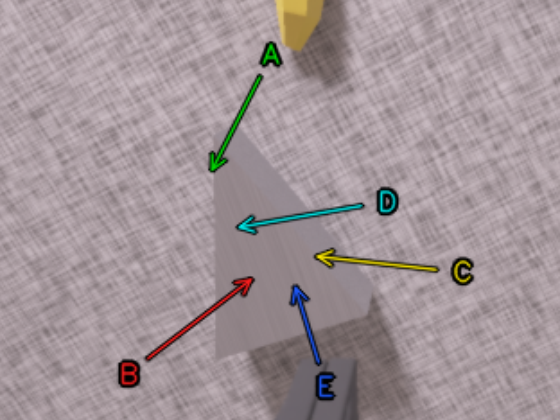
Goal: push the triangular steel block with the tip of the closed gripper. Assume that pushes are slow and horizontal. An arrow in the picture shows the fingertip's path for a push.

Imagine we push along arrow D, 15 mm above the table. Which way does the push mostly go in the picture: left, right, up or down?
left

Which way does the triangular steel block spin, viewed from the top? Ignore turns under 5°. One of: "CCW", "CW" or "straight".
CCW
